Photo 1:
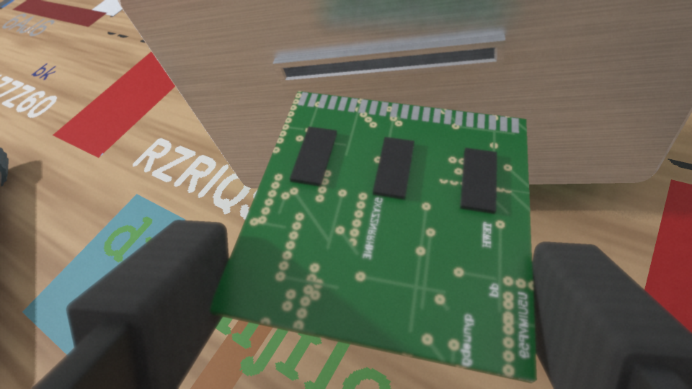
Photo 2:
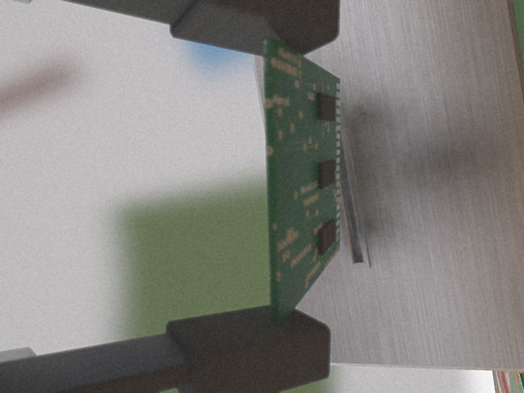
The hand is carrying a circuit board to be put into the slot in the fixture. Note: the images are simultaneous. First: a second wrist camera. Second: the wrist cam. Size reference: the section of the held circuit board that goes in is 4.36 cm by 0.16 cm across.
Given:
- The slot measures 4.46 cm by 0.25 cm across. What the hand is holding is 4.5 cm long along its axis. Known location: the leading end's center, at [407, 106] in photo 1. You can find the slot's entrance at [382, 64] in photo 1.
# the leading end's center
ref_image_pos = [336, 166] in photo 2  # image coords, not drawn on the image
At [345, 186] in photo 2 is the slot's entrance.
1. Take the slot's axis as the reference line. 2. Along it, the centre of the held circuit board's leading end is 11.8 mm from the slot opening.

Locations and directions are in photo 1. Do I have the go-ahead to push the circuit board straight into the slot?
No. Swing the circuit board's tail end 4 degrees right, pivoting on its leading end. Roll it 11 degrees counterclockwise, as seen from its tail end. Move the circuit board 5.8 mm left. Then guide it straight in.
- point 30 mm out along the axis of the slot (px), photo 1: [366, 177]
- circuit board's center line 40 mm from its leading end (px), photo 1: [369, 306]
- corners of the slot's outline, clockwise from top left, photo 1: [282, 69], [495, 49], [494, 59], [286, 78]
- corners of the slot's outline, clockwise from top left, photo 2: [327, 111], [336, 109], [362, 262], [353, 263]
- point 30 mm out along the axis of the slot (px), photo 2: [315, 194]
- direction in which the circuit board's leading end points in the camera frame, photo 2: [0.39, -0.15, 0.91]
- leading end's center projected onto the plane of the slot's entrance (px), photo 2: [346, 166]
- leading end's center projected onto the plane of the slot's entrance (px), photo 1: [410, 67]
